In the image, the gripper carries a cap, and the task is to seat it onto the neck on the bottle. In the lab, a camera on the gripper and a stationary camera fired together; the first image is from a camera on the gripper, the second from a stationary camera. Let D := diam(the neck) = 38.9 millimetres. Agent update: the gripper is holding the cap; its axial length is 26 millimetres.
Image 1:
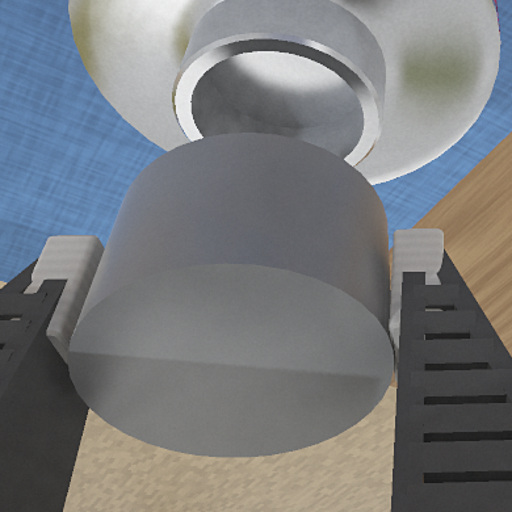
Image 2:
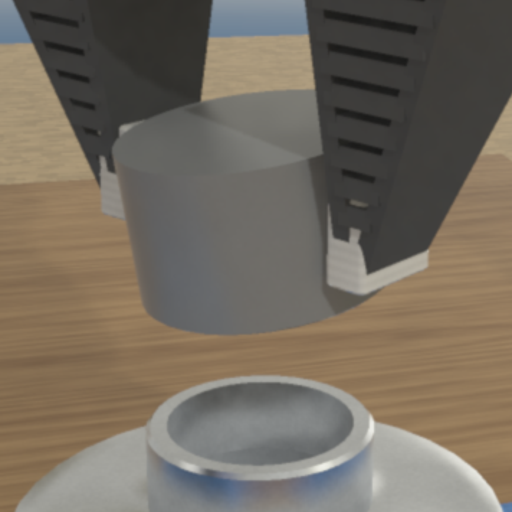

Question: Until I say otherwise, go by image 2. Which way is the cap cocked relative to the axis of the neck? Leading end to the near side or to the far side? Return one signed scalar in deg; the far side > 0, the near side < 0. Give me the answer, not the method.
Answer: +2
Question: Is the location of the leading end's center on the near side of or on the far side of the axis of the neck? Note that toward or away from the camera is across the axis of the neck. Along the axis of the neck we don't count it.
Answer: Far side
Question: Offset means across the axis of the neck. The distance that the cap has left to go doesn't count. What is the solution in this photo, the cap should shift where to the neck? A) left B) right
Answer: A
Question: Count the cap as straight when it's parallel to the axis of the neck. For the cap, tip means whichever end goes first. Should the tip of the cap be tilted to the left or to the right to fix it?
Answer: The tip should be tilted to the left.
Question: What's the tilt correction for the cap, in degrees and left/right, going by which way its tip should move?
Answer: 8° left
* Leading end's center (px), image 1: (258, 234)
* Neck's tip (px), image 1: (278, 117)
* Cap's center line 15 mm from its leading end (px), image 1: (247, 306)
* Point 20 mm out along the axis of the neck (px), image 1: (261, 200)
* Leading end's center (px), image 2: (270, 278)
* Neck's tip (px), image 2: (261, 421)
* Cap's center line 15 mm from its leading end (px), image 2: (257, 194)
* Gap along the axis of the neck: 25 mm
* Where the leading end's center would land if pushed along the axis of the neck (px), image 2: (270, 416)
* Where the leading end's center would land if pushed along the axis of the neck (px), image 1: (280, 126)
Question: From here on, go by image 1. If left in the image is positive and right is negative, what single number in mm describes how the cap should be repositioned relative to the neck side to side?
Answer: +1 mm
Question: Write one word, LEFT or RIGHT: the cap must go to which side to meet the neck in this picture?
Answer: LEFT
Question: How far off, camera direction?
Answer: 2 mm too far from the camera.
